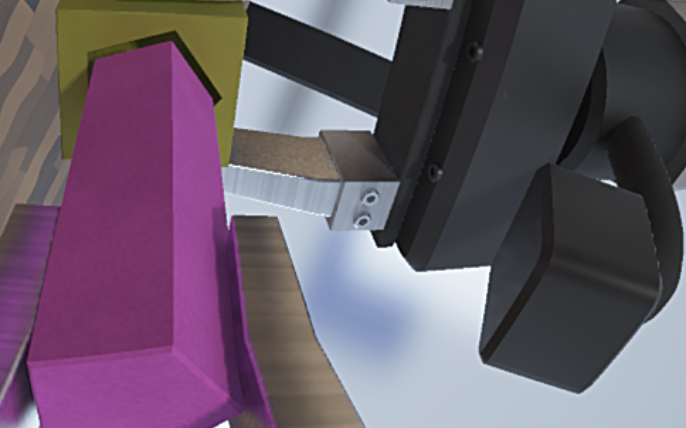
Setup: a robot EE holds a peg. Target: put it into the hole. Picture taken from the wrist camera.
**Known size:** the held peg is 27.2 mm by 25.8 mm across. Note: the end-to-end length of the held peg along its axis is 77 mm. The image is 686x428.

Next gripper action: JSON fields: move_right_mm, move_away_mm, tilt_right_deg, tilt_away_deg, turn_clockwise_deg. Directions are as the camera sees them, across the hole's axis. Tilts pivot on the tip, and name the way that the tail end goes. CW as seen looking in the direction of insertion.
{"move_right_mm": 0.0, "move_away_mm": 0.0, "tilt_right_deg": 0, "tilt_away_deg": 0, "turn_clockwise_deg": 0}
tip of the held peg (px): (148,94)
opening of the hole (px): (148,94)
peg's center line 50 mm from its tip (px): (138,257)
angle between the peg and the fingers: 0°
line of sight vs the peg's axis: 29°
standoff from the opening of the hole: 0.1 mm
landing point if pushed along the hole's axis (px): (148,94)
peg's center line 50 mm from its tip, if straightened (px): (138,257)
